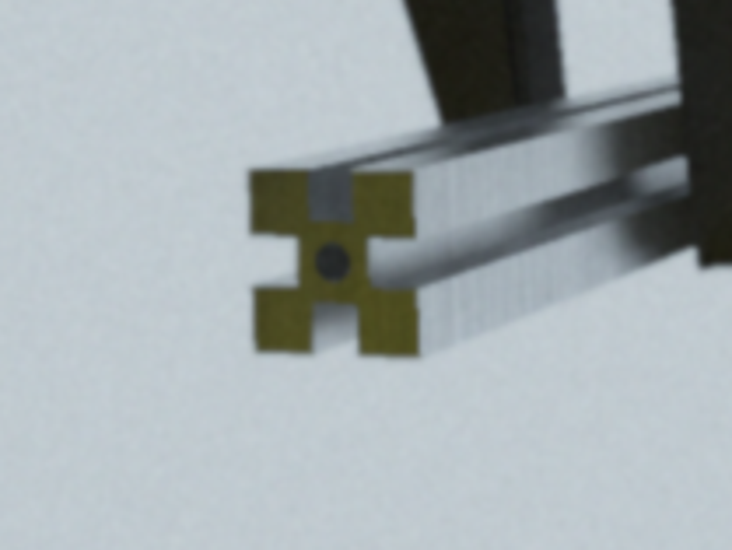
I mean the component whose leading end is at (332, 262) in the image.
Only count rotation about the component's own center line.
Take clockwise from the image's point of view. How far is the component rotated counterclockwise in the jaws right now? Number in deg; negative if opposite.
-4.0

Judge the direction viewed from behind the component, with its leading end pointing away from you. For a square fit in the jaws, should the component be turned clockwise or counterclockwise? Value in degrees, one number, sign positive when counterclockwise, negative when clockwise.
-4.0

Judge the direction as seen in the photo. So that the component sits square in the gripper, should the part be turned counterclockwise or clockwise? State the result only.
Counterclockwise
